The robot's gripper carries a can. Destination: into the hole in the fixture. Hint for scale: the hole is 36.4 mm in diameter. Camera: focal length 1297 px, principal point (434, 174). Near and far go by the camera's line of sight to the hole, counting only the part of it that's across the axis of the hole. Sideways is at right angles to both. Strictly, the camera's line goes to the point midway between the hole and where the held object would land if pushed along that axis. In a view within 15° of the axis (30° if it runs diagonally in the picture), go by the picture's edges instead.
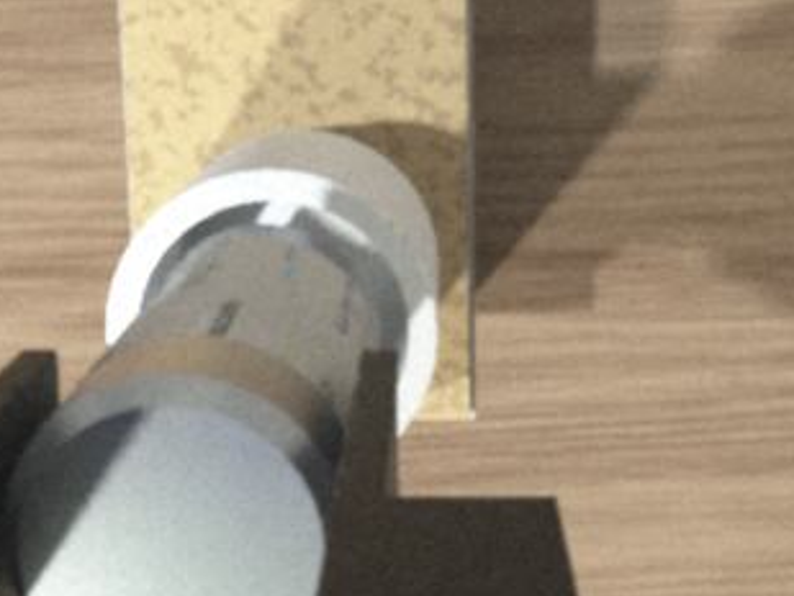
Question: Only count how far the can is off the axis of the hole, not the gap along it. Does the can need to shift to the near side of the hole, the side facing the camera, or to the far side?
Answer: far
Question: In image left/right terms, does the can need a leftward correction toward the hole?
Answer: No
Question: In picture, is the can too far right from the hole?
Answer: No
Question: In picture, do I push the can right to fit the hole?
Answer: Yes
